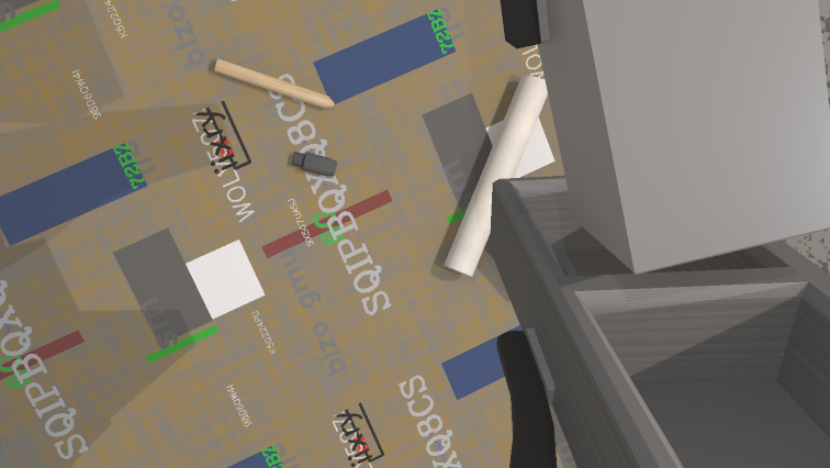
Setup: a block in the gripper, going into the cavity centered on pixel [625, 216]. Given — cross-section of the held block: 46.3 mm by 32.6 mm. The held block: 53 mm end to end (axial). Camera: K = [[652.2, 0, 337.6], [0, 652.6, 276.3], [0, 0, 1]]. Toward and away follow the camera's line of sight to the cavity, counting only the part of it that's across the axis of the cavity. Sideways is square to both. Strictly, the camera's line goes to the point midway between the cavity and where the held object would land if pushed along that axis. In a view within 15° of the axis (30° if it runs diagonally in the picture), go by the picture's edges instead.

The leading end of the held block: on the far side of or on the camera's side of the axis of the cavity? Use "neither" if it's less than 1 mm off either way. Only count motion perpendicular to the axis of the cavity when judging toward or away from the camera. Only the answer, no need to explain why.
Camera's side
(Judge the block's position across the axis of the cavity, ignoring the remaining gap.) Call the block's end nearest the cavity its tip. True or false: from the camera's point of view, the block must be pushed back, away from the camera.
True
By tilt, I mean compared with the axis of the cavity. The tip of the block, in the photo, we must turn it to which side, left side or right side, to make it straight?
left
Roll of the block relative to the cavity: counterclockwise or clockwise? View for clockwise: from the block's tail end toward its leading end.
Clockwise
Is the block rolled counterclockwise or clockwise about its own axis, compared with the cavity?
Clockwise
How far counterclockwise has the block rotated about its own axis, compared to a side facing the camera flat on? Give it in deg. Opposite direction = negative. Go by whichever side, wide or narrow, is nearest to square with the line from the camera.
18
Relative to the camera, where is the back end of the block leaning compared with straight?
Away from the camera
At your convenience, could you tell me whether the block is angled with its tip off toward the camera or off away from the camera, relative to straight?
Toward
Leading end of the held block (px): (682, 223)
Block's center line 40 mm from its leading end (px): (648, 21)
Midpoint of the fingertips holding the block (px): (642, 22)
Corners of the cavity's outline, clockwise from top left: (517, 183), (665, 175), (774, 262), (572, 271)
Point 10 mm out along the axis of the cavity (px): (631, 177)
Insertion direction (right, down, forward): [0.07, 0.88, 0.46]
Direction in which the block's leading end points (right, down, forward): [0.29, 0.93, 0.24]
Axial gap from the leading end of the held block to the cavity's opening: 8.4 mm
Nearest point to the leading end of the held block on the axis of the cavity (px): (630, 183)
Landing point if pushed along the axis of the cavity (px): (675, 260)
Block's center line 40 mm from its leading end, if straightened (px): (723, 11)
